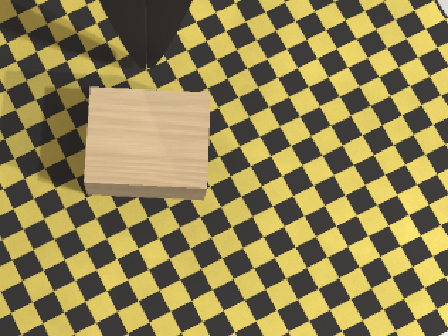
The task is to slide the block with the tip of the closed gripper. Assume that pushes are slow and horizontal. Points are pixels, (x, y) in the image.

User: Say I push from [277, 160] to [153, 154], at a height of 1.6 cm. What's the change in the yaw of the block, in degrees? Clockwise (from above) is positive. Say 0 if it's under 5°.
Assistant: 7
